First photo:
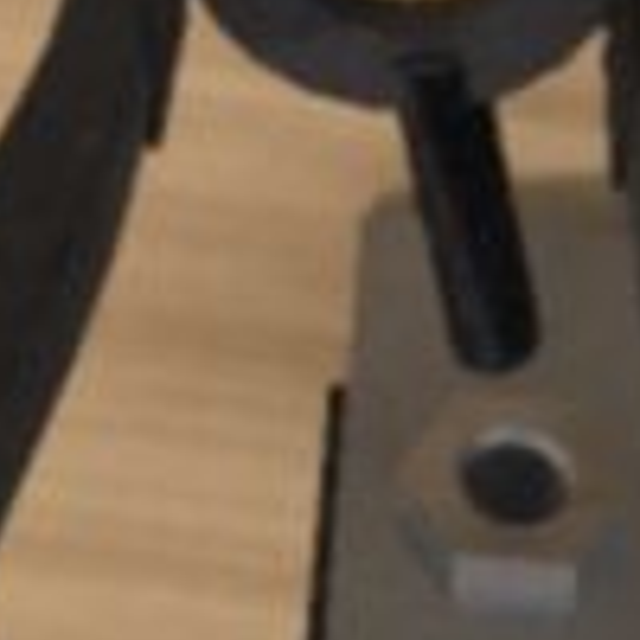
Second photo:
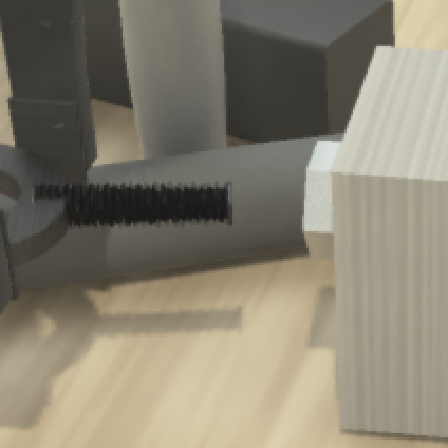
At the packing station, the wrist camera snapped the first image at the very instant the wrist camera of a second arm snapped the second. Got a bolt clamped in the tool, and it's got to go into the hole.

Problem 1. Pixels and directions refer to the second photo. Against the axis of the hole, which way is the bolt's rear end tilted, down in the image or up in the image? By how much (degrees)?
Down, 5 deg
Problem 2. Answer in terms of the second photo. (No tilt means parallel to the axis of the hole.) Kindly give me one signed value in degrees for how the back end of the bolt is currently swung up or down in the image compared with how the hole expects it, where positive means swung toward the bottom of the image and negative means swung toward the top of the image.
+5°
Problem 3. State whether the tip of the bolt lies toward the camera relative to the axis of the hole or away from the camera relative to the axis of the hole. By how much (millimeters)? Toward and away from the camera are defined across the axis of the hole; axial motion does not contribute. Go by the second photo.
Toward, 1.9 mm
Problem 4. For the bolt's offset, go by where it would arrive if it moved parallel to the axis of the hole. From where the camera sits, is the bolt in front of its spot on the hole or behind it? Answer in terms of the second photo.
in front
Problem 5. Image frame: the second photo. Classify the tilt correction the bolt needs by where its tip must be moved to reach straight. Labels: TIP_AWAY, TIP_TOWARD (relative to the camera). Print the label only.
TIP_TOWARD
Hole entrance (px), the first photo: [515, 475]
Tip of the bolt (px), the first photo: [497, 341]
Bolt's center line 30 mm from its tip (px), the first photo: [434, 54]
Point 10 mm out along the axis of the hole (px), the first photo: [524, 383]
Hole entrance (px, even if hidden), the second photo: [314, 199]
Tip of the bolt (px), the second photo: [231, 203]
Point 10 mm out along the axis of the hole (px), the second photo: [256, 194]
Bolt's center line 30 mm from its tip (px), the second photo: [47, 205]
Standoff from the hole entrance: 13.6 mm
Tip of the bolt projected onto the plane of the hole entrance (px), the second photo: [311, 210]
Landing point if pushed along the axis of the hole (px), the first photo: [485, 466]
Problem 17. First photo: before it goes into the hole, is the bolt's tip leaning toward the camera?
no
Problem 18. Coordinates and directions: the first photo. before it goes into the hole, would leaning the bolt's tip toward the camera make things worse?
no
